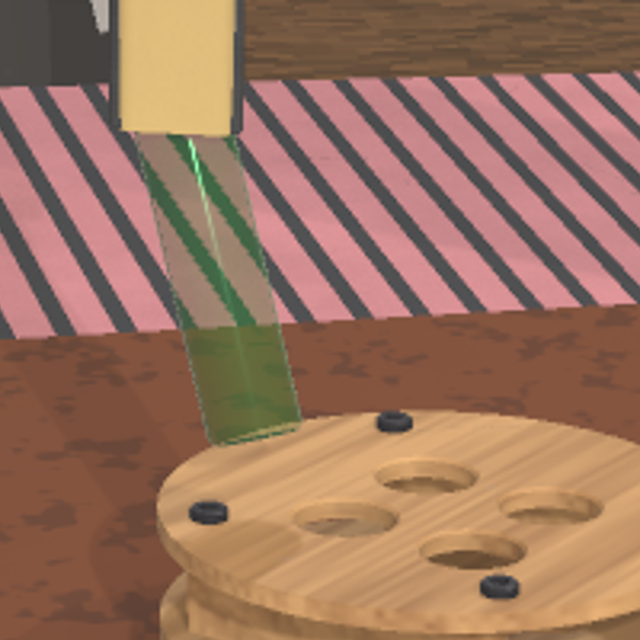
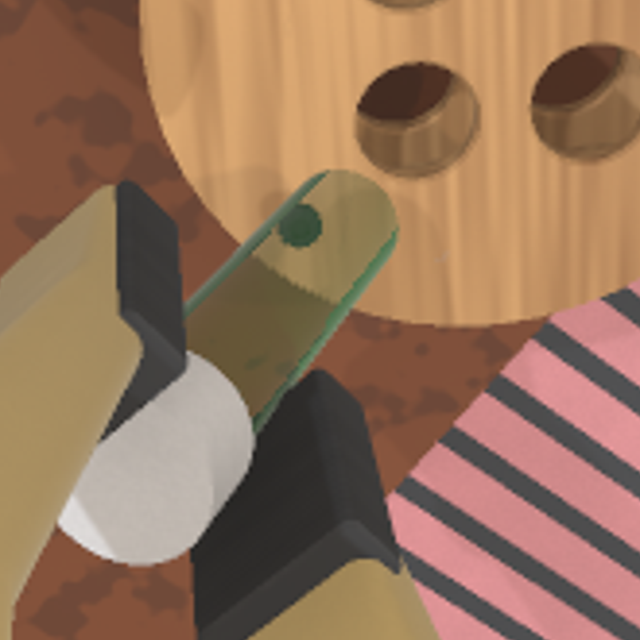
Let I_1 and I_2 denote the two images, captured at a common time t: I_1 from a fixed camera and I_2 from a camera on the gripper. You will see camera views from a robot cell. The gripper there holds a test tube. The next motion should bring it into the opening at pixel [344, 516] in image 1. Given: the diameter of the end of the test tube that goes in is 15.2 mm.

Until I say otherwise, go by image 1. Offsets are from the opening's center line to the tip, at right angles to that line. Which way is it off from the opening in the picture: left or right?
Left
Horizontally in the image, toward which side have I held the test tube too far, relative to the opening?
The left.
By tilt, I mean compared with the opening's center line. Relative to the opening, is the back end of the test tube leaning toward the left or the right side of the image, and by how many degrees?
Toward the left side, 12.9 degrees
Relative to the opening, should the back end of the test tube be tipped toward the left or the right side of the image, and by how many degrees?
Toward the right side, 12.9 degrees
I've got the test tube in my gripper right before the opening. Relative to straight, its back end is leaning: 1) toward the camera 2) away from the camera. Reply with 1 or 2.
2
